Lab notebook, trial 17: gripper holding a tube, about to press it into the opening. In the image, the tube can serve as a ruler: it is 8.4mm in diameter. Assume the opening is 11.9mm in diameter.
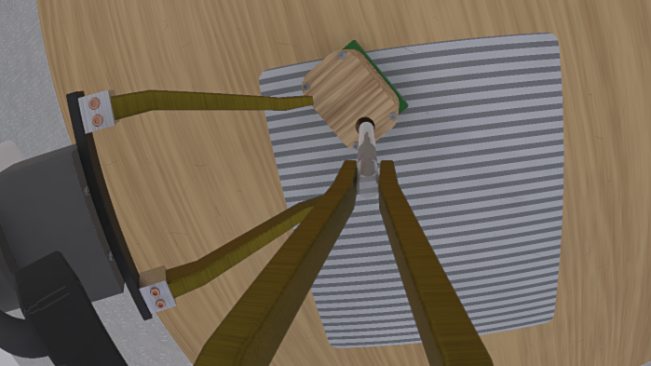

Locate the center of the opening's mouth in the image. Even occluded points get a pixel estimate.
[365, 126]
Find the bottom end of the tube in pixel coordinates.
[366, 128]
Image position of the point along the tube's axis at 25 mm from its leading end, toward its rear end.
[366, 140]
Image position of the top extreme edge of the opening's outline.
[364, 116]
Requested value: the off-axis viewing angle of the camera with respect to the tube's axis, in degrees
14
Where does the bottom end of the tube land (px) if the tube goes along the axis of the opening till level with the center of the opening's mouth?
[367, 126]
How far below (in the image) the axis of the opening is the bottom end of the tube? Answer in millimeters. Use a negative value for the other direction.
0
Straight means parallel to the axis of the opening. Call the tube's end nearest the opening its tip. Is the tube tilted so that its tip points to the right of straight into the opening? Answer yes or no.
no
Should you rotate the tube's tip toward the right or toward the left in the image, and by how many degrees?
Toward the right, 6°
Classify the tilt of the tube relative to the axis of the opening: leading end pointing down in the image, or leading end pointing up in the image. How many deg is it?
1 deg up
